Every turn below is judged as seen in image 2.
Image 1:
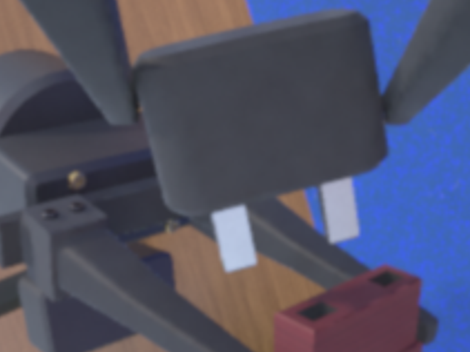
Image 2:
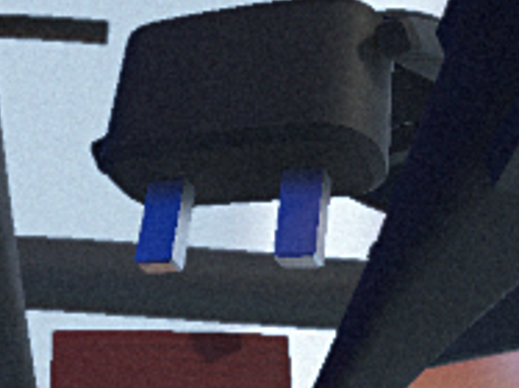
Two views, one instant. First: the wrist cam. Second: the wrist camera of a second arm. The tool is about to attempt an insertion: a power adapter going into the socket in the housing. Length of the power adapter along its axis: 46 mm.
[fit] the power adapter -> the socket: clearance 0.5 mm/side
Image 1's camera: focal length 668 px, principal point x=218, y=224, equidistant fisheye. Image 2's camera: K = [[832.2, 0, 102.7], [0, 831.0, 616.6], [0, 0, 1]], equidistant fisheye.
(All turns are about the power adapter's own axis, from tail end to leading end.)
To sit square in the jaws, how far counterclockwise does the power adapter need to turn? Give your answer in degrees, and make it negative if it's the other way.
9

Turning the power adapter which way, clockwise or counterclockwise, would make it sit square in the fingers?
Counterclockwise
